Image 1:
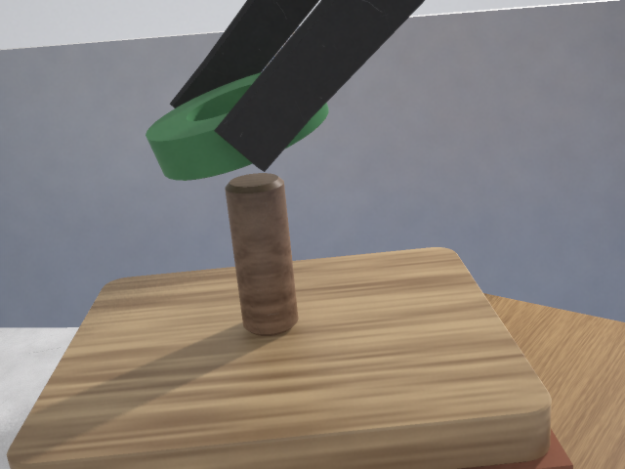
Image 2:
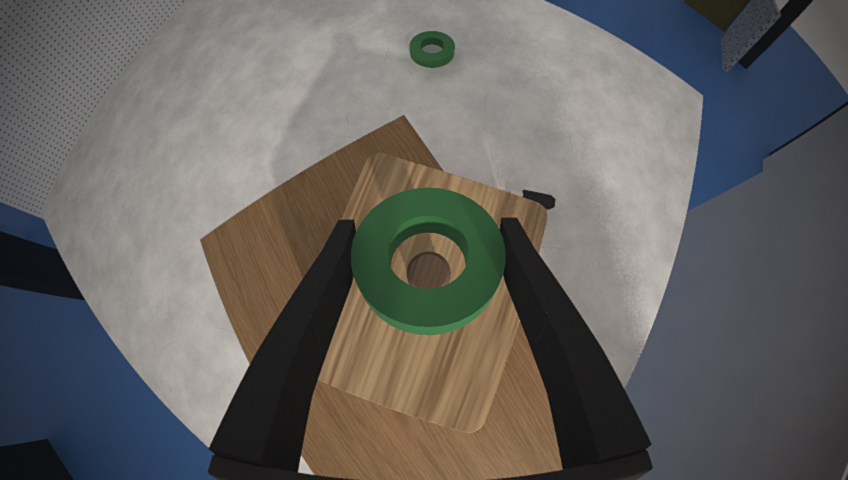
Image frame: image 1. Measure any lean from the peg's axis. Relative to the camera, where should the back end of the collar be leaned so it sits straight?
Away from the camera
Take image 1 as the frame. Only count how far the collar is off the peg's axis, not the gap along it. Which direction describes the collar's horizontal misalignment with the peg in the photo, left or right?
Left
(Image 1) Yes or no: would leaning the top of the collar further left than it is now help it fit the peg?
no
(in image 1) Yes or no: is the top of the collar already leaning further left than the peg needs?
yes
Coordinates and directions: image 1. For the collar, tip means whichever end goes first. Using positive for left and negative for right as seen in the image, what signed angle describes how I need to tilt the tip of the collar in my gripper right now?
15°
